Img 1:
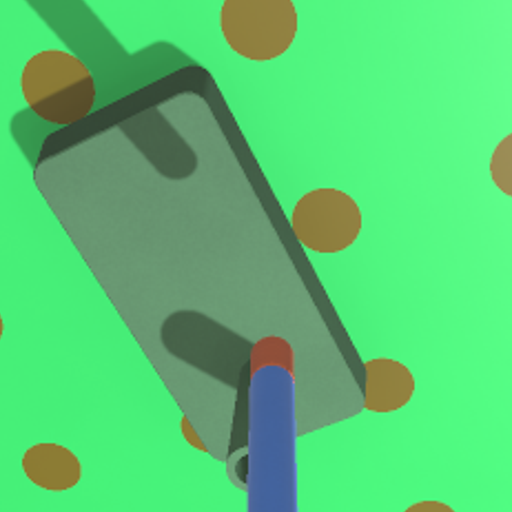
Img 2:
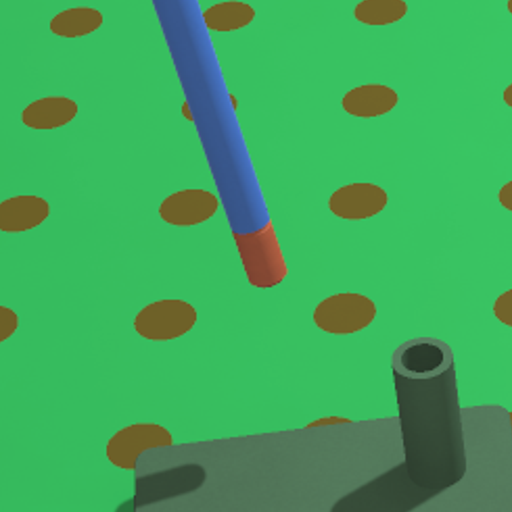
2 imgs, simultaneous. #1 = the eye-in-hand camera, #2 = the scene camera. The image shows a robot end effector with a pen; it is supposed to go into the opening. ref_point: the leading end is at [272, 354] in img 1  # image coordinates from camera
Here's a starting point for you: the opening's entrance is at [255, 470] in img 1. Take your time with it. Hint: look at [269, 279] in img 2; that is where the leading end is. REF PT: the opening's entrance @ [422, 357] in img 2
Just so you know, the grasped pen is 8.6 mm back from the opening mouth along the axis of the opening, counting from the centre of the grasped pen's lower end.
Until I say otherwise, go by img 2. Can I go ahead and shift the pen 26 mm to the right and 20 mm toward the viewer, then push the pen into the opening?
Not yet. Tilt the pen's rear end 7° to the right and 9° toward the viewer, pivoting on its leading end. Then make that move, and slide it straight in.

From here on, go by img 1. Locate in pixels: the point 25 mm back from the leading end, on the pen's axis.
[272, 418]

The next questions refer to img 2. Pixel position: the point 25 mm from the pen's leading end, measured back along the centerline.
[231, 168]

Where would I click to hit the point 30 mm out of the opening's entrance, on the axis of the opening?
[405, 236]

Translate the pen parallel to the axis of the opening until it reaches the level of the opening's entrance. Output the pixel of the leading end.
[275, 313]

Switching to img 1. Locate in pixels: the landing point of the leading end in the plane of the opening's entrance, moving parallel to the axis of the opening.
[275, 326]
